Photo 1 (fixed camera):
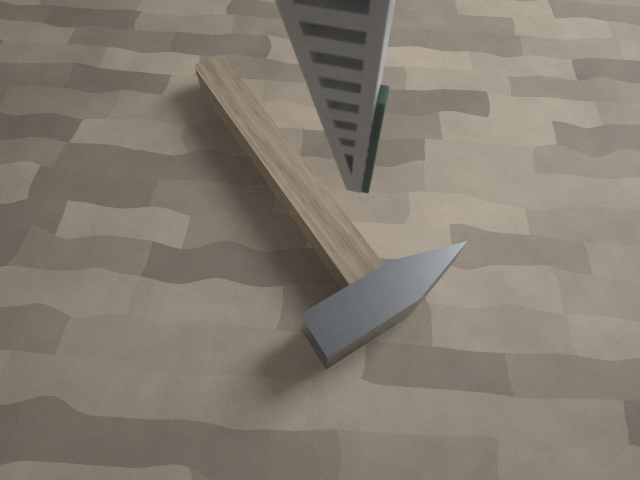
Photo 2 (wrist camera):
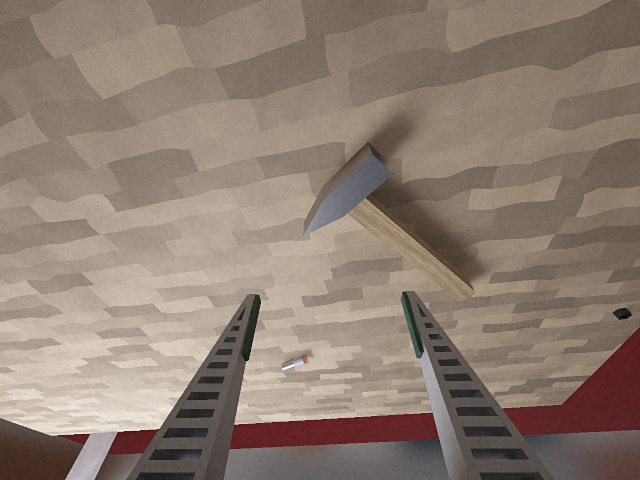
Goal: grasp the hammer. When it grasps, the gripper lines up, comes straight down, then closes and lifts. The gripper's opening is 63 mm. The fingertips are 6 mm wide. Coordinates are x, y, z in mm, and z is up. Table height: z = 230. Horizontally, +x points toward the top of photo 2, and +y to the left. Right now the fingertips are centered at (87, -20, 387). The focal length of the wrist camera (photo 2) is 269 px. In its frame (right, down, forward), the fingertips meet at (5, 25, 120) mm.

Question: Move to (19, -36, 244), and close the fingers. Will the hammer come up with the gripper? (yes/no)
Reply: no

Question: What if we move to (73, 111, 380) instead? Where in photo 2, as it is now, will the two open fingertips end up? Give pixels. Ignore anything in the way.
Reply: (9, 303) and (130, 300)

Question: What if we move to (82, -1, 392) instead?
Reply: (218, 314) and (358, 311)

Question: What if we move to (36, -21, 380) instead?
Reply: (276, 343) and (383, 341)

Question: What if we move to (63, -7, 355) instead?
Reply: (254, 280) and (359, 278)

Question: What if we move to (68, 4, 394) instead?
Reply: (214, 336) and (347, 333)

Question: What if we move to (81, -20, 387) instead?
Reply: (262, 305) and (398, 302)

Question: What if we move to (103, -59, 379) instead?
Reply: (349, 261) and (497, 257)

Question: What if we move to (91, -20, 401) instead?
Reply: (252, 320) and (411, 317)
